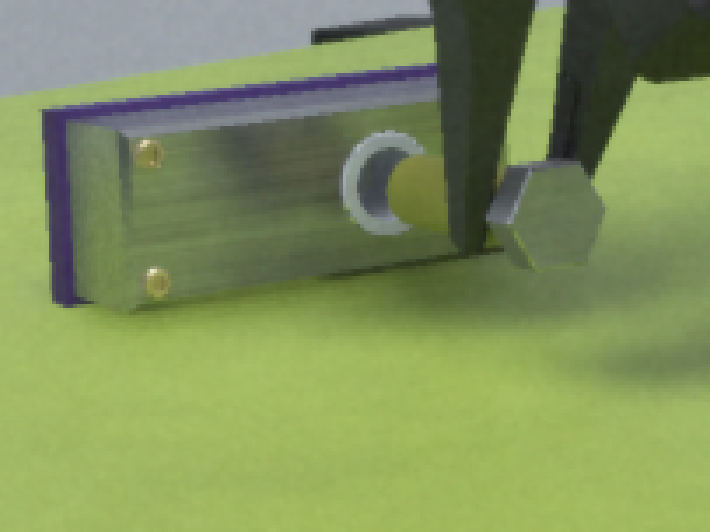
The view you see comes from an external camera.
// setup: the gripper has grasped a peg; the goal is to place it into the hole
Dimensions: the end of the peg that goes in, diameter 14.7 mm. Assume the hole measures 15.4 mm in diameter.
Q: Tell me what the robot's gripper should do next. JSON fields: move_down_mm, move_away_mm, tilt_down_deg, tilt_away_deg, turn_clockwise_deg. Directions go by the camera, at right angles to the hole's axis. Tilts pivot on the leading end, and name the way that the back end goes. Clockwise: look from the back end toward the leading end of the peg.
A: {"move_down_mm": -0.1, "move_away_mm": 0.0, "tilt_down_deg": 0, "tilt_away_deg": 0, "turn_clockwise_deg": 0}
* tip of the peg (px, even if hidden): (415, 189)
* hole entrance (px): (389, 184)
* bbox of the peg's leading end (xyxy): [389, 160, 440, 218]
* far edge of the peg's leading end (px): (439, 194)
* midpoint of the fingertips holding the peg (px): (508, 240)
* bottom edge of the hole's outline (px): (382, 221)
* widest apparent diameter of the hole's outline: 75 px
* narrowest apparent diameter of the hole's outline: 64 px
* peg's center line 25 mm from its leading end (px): (477, 201)
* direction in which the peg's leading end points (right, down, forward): [-0.51, 0.05, 0.86]
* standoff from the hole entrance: 10.8 mm
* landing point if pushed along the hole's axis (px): (389, 185)
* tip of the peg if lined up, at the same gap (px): (415, 189)
